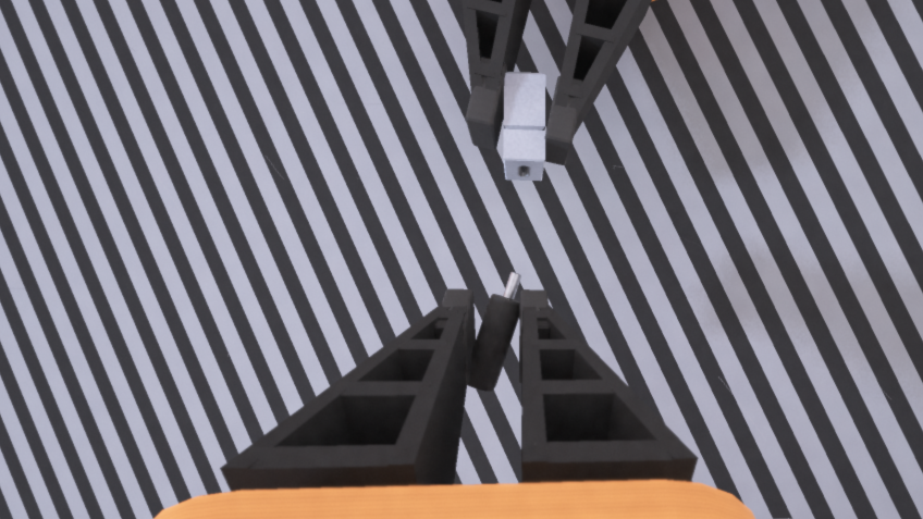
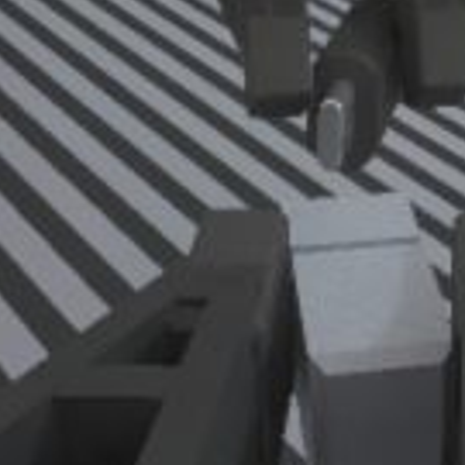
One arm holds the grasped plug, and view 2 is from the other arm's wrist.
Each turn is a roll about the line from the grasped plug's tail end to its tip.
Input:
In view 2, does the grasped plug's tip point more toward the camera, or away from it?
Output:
Toward
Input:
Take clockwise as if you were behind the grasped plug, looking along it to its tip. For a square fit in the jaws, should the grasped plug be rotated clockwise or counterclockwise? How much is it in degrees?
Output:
Clockwise, 4.0°
